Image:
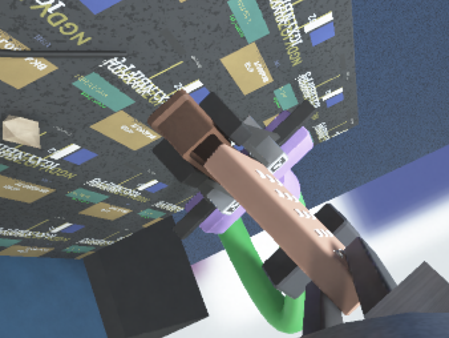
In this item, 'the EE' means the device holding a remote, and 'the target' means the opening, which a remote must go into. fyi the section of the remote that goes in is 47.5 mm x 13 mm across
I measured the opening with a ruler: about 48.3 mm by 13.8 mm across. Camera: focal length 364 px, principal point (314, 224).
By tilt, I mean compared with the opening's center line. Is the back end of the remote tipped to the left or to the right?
right

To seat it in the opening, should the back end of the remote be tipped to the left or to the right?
left

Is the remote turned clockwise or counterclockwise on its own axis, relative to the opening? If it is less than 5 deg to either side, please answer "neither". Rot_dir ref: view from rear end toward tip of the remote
Counterclockwise

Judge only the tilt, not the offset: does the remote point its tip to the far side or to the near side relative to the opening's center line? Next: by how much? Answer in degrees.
Near side, 1 deg
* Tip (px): (236, 164)
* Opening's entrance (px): (222, 163)
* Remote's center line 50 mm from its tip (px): (308, 239)
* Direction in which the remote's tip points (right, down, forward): [-0.69, -0.70, 0.18]
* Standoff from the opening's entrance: 5 mm
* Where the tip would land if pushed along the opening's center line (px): (229, 157)
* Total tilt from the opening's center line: 2 deg
